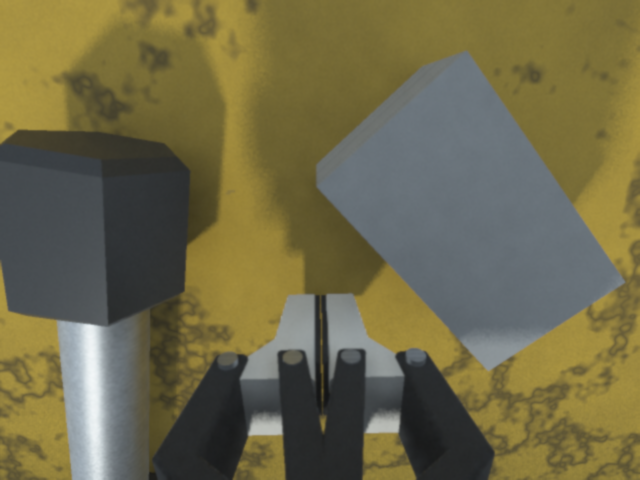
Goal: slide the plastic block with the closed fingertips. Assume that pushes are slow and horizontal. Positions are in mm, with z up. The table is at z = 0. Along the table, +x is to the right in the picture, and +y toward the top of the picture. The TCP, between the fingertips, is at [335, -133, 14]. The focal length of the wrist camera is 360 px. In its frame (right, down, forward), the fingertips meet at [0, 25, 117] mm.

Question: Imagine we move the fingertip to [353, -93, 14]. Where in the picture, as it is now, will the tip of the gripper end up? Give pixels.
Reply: [384, 196]

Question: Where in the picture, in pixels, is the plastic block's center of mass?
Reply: [454, 217]

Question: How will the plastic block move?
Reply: It slides, and turns clockwise by about 30° (seen from above).
